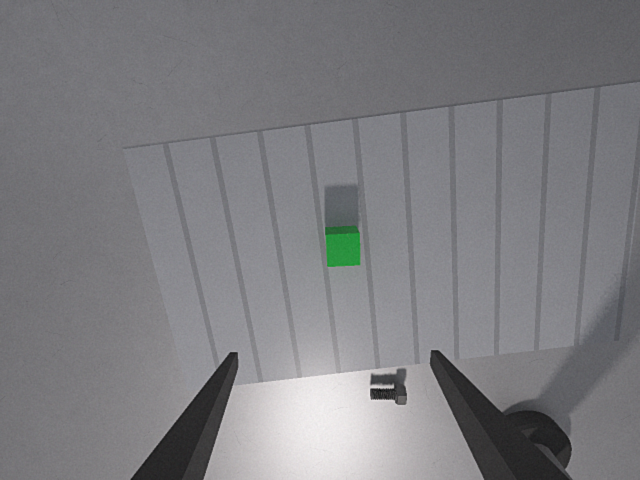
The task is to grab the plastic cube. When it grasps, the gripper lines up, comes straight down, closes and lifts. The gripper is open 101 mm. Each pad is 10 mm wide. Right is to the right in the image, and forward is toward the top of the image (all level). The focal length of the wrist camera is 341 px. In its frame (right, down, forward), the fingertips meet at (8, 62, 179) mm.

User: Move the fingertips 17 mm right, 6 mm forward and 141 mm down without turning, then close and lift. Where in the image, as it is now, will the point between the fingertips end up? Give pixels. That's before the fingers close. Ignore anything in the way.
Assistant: (344, 261)

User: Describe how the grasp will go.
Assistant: It's held firmly, and lifts cleanly.

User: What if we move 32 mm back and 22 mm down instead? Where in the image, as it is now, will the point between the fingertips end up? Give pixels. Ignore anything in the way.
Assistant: (332, 381)

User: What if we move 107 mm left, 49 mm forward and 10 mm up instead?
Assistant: (101, 278)

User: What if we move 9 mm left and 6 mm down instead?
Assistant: (317, 350)

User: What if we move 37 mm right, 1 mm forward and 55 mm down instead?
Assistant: (384, 307)
